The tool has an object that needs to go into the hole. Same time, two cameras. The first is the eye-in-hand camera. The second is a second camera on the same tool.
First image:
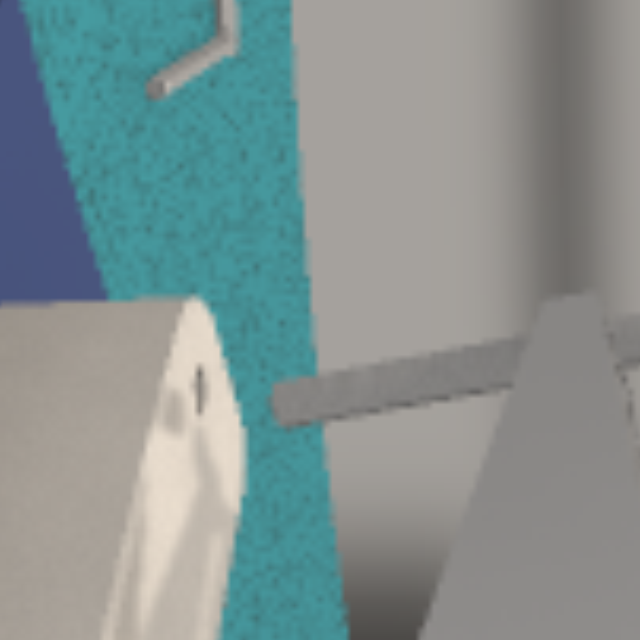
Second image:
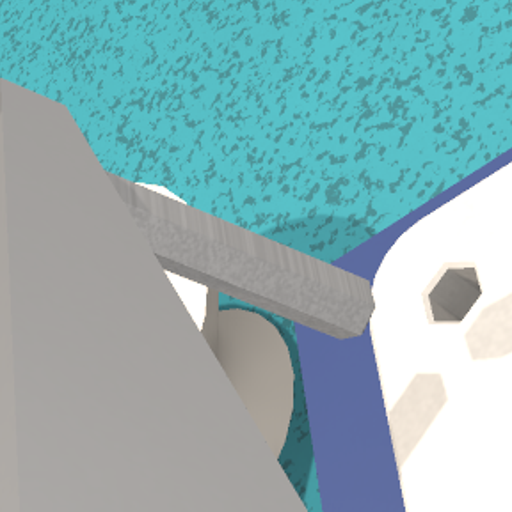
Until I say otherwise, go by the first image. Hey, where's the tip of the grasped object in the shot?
(278, 406)

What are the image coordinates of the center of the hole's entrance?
(202, 391)

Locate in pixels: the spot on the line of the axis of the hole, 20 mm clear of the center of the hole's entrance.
(363, 387)

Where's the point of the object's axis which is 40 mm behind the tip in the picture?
(616, 344)

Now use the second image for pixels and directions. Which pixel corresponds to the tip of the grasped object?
(357, 311)

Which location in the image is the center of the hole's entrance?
(451, 292)

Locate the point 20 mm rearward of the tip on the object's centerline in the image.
(168, 234)

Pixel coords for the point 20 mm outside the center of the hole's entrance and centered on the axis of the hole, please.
(312, 193)

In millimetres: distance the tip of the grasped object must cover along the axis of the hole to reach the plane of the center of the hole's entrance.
11.1 mm

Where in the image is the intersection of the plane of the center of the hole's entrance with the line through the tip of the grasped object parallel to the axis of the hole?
(435, 363)

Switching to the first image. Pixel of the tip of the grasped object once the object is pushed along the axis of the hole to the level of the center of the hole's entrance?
(187, 408)

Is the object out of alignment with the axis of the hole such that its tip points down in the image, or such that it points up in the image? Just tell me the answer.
down

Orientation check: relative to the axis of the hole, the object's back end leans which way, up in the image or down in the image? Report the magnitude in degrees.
up, 9 degrees

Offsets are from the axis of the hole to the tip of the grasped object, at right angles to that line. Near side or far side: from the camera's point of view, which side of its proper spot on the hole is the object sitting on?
Near side

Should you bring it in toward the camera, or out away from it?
Out away from it

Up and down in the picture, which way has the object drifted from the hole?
Down

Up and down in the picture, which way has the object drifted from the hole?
Down

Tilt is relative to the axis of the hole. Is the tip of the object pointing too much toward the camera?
No

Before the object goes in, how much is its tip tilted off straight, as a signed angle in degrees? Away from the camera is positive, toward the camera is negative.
+9°

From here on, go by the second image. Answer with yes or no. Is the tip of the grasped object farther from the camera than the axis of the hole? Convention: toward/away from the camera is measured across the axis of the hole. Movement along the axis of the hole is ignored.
no

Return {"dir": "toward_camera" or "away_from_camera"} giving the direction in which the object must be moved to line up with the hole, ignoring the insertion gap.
{"dir": "away_from_camera"}

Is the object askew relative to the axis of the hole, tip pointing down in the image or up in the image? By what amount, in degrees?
up, 10 degrees

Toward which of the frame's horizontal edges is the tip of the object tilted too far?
Toward the top edge
